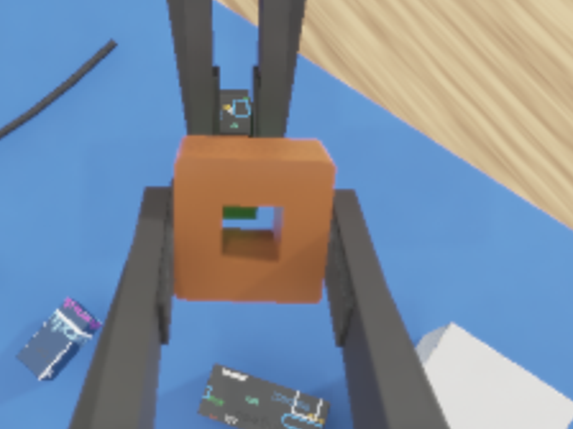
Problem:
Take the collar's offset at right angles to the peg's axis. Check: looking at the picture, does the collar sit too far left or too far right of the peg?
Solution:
Too far right
